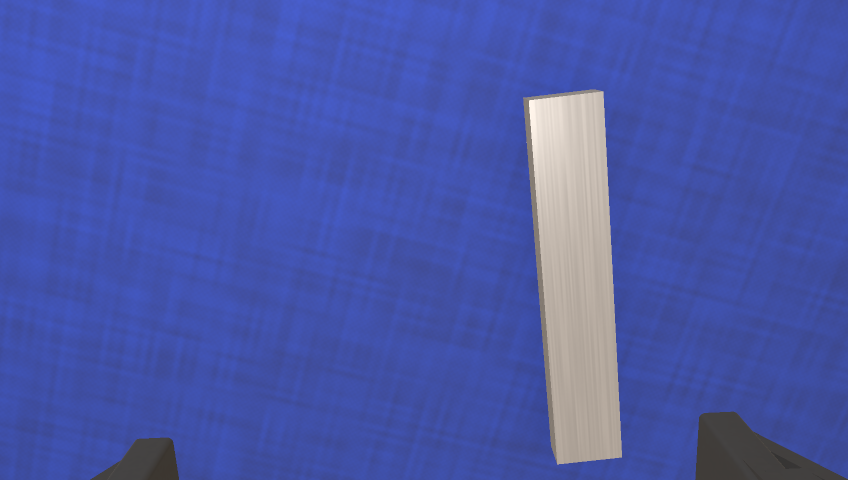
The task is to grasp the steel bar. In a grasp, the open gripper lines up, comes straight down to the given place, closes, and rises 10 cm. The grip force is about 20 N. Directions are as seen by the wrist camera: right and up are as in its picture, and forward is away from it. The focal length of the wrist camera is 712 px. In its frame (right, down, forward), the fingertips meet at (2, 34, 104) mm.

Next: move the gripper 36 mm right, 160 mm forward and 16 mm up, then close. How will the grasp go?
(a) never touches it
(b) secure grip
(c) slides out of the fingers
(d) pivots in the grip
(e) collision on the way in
b
